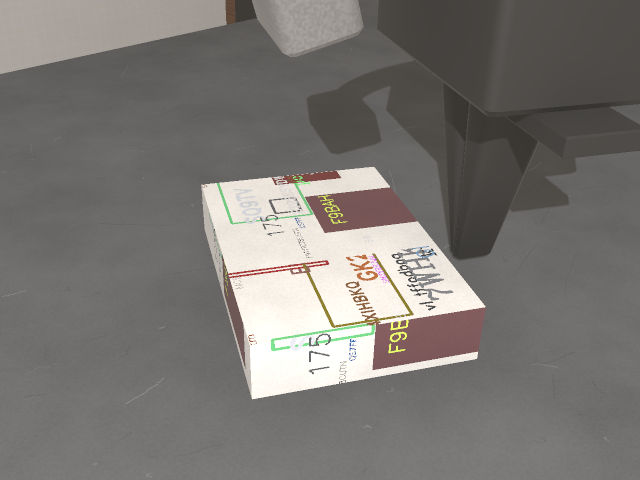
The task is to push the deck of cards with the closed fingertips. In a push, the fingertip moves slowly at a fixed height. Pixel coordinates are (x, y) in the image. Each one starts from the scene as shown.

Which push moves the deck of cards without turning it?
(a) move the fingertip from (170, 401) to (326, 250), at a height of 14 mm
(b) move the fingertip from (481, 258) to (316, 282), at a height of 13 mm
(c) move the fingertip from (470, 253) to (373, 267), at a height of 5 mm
(c)

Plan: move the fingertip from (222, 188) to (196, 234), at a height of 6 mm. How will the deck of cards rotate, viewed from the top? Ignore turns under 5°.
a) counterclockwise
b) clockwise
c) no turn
a

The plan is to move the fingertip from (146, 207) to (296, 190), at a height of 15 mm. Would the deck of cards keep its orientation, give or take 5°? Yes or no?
No

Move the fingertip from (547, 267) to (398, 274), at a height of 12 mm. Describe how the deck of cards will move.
It slides, and turns clockwise by about 10° (seen from above).

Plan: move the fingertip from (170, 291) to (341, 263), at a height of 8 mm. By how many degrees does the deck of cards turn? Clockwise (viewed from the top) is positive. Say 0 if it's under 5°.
0

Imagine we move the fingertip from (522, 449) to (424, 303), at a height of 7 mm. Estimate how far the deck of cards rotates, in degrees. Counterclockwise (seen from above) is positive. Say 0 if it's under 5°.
11
